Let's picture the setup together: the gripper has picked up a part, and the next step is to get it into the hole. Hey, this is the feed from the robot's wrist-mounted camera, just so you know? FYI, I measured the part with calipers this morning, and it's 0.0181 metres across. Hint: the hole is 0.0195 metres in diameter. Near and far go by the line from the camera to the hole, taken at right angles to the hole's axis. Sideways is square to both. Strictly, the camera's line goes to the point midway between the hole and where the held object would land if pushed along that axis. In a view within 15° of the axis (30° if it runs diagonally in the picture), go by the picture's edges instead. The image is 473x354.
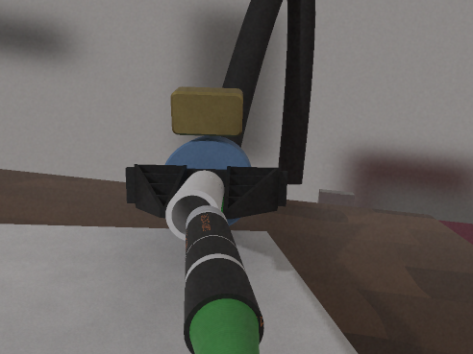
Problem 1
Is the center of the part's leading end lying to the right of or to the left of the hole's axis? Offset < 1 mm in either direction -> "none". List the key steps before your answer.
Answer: Leading end at (206,224), hole at (192,216)
Gap along the axis ≈ 6.0 mm
Pushed straight in, it lands at (207,221)
Its miss has a component of 15.7 px right
Scale that way ≈ 2.19 px/mm
Offset = 15.7 / 2.19 = 7.2 mm
Answer: right

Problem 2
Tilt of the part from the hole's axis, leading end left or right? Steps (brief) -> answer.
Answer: Leading end at (206,224)
50 mm back along its center line: (214,268)
If it were straight, that would be at (193,268)
The difference has a component of 18.6 px right
At about 3.17 px/mm, that's 18.6 / 3.17 = 5.9 mm
Its rear end leans asin(5.9 / 50) = 7° that way, so its leading end points left
Answer: left
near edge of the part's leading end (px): (212,208)
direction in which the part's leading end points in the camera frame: [-0.15, -0.21, 0.97]
